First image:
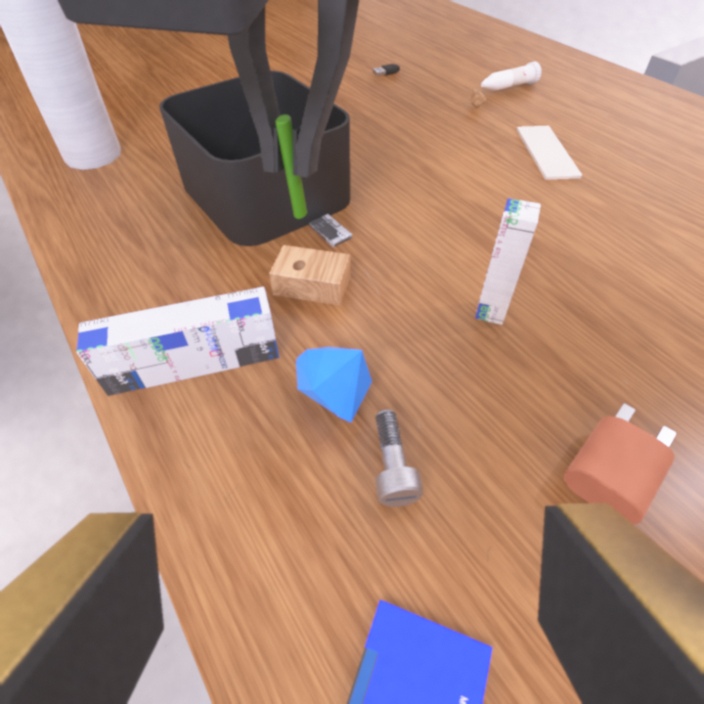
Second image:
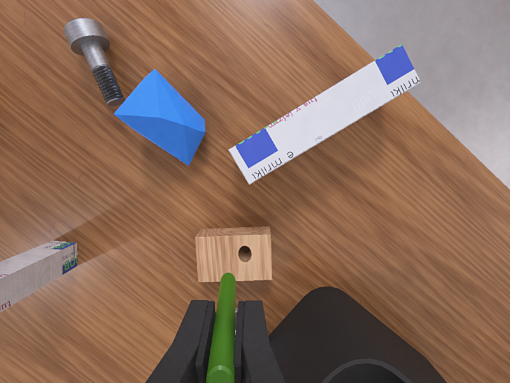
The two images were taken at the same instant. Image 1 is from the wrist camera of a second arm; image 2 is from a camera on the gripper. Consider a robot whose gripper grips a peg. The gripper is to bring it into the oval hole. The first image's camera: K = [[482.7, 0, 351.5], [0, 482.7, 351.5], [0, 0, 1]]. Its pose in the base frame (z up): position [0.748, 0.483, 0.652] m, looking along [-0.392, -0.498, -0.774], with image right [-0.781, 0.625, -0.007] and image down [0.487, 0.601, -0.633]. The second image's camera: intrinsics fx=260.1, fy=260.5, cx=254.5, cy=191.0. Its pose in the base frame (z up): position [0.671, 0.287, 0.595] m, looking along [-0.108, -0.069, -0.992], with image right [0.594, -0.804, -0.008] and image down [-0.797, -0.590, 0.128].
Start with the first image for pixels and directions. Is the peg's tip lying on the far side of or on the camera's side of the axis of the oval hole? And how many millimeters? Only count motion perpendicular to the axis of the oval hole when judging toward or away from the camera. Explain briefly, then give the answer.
The first image: tip at x=300, y=214, oval hole at x=299, y=264
The second image: tip at x=228, y=281, oval hole at x=244, y=254
Let g be the gap along the axis, d the offset away from the first image's camera, and s the offset to the right in the first image
s ≈ 4.7 mm
In the first image it looks 30.4 mm out along the axis: 0.76 g + 0.64 d - 0.01 s = 30.4
In the second image it looks 14.2 mm out along the axis: 0.36 g + 0.81 d + 0.47 s = 14.2
Solving: g = 44.1 mm, d = -4.8 mm
=> 4.8 mm to the camera's side

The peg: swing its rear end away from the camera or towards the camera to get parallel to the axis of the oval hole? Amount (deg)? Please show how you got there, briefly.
Tip at x=300, y=214
50 mm back along its center line: x=286, y=135
If it were straight, that would be at x=292, y=135
The difference has a component of 1.1 px away from the camera
At about 0.9 px/mm, that's 1.1 / 0.9 = 1.2 mm
Its rear end leans asin(1.2 / 50) = 1° that way, so its tip points towards the camera
=> 1 degree towards

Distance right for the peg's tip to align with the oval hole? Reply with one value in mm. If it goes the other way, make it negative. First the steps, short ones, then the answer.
Tip at x=300, y=214, oval hole at x=299, y=264
Gap along the axis ≈ 43.8 mm
Pushed straight in, it lands at x=306, y=268
Its miss has a component of 6.8 px right
Scale that way ≈ 1.44 px/mm
Offset = 6.8 / 1.44 = 4.7 mm
=> -4.7
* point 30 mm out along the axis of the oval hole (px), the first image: x=294, y=229
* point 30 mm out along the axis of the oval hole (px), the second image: x=242, y=274
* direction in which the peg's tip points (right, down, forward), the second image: [-0.06, -0.12, 0.99]
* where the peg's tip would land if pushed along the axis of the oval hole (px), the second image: x=235, y=250

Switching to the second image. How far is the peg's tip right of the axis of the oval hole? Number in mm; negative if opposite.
-6.5
